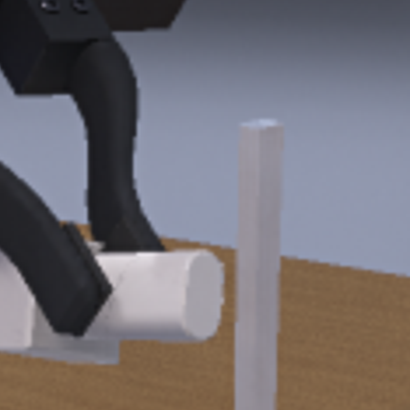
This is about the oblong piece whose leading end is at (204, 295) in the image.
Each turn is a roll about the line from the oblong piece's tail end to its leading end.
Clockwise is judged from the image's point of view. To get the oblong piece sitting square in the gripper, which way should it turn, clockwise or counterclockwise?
Counterclockwise
